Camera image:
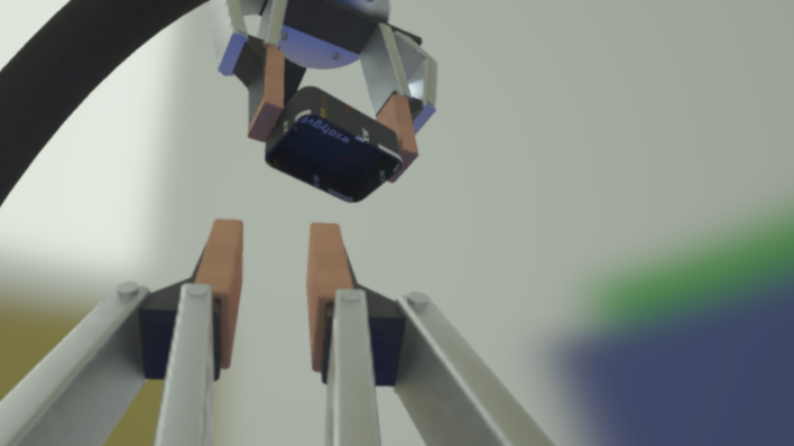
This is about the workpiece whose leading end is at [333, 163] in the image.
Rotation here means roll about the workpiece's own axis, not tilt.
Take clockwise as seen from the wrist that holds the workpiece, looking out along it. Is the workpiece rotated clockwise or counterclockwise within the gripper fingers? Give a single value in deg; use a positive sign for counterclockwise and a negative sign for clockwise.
11
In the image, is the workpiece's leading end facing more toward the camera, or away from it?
Toward
